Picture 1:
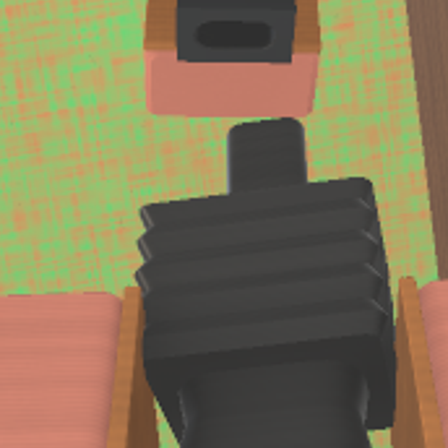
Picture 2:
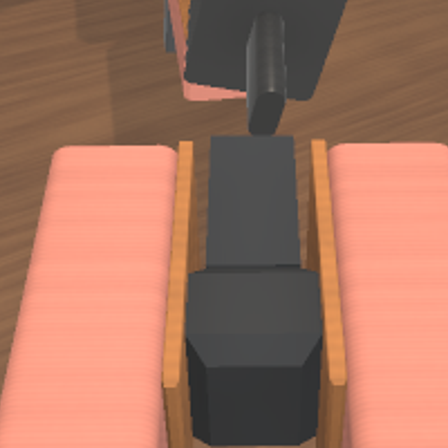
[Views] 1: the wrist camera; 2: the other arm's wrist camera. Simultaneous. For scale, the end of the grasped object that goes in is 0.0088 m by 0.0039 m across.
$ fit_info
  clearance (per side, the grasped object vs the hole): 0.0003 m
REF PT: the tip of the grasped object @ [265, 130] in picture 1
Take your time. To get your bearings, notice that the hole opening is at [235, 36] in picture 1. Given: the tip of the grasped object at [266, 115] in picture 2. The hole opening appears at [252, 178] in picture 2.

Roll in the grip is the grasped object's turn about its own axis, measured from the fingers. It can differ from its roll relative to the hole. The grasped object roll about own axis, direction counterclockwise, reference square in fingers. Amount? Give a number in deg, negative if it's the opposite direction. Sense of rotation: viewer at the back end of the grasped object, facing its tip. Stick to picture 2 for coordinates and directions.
9.0
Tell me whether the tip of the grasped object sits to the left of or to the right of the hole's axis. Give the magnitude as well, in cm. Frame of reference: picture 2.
0.18 cm right
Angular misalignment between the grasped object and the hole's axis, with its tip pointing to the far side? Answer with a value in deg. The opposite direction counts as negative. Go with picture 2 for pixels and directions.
0.0
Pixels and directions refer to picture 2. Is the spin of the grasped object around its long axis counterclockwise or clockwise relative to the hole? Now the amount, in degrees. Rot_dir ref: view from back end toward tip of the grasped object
13.1° counterclockwise
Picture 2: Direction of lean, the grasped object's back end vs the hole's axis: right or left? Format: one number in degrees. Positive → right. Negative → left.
0.0
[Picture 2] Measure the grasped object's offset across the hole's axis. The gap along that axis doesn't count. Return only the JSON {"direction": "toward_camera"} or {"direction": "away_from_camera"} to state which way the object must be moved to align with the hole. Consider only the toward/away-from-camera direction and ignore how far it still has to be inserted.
{"direction": "toward_camera"}
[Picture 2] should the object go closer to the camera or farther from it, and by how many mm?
closer to the camera, 3.4 mm
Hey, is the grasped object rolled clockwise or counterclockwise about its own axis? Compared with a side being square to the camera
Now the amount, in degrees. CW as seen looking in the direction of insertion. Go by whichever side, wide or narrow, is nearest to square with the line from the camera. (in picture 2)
14.2° counterclockwise
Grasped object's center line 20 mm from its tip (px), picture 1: [270, 288]
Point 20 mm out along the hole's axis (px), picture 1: [236, 171]
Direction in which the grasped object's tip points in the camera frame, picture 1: [-0.03, -0.66, 0.75]
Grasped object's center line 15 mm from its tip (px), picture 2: [264, 35]
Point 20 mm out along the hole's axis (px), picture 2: [251, 56]
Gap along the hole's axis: 1.28 cm
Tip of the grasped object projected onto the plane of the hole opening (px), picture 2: [268, 198]
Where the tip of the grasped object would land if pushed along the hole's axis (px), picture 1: [262, 47]
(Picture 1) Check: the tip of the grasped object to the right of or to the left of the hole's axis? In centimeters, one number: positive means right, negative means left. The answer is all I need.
0.33
